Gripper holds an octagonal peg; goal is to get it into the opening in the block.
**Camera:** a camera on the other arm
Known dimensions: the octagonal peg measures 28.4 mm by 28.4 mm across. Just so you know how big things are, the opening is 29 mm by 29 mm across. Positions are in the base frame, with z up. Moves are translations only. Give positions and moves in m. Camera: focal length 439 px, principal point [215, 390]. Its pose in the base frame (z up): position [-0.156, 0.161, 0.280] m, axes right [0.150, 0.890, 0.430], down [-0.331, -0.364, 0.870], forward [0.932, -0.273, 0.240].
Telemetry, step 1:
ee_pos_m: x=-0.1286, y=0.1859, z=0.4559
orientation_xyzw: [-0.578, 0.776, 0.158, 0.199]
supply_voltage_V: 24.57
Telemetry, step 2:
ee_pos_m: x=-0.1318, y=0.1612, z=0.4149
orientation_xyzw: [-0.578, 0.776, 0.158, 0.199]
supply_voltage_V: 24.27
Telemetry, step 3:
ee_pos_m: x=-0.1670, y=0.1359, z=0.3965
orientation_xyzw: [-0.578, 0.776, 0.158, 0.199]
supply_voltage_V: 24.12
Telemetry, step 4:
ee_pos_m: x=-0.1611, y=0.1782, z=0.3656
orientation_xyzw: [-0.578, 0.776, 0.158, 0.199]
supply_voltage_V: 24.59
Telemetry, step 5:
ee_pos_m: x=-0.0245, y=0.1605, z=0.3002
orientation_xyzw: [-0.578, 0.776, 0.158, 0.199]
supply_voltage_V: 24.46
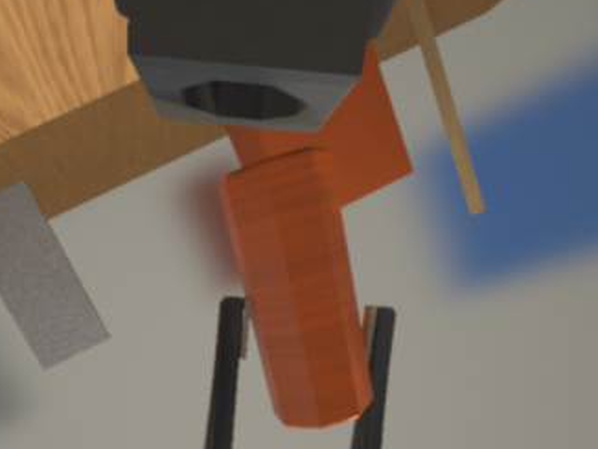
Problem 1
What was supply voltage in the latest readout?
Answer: 24.46 V
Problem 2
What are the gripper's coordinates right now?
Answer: x=-0.0245, y=0.1605, z=0.3002
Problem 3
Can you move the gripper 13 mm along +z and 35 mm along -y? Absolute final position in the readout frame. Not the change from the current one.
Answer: x=-0.0245, y=0.1255, z=0.3132
